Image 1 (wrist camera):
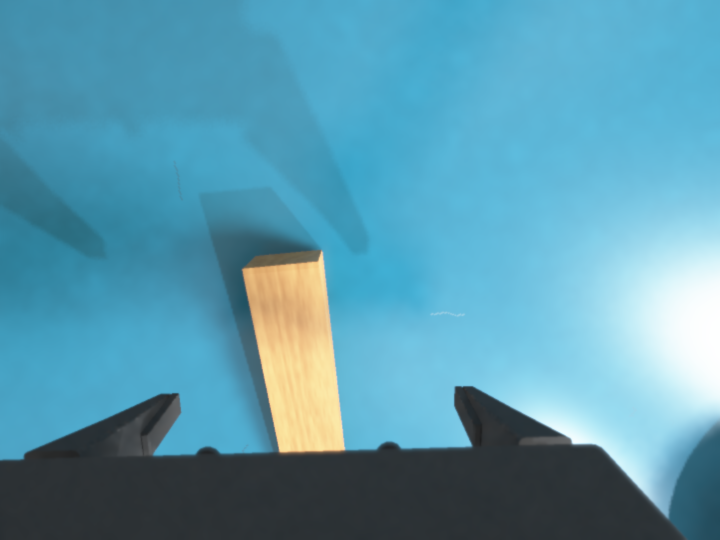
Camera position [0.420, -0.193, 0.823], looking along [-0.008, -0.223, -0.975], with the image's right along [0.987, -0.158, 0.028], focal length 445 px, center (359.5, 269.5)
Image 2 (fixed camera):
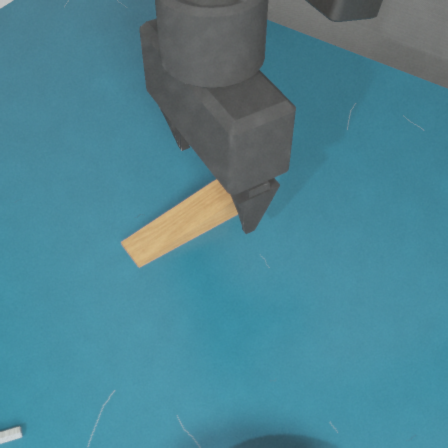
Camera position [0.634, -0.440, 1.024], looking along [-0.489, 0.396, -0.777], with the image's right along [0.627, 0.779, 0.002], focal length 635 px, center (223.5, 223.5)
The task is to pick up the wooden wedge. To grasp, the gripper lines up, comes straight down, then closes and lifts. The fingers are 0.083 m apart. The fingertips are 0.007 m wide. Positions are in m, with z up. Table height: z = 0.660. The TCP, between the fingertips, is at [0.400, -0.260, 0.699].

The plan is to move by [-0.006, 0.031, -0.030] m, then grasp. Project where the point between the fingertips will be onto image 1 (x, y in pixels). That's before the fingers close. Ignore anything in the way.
[290, 280]

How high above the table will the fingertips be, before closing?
0.009 m

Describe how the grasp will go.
It's held firmly, and lifts cleanly.
